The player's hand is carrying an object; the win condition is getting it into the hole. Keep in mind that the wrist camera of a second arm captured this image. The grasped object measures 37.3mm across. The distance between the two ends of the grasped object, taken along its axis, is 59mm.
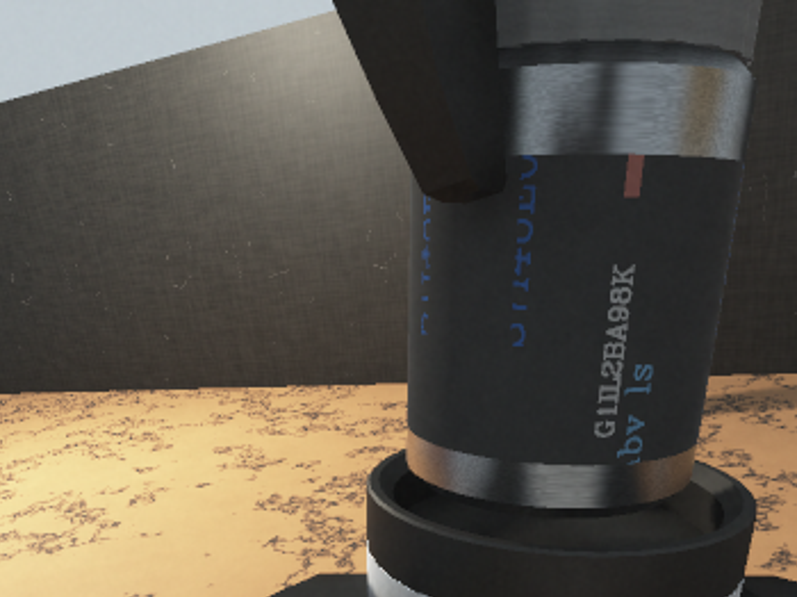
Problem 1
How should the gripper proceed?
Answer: It's lined up and straight, so push it straight in.
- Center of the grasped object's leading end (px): (543, 475)
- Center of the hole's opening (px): (553, 479)
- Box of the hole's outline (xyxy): [394, 438, 726, 540]
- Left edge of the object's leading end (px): (423, 467)
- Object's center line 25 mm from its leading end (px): (561, 280)
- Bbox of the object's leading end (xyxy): [422, 443, 672, 518]
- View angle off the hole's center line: 72.7 degrees
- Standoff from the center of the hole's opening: 1.2 mm
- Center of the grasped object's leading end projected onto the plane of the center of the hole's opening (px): (542, 483)
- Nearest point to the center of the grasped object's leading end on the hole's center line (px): (554, 471)
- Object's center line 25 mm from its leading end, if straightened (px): (560, 280)
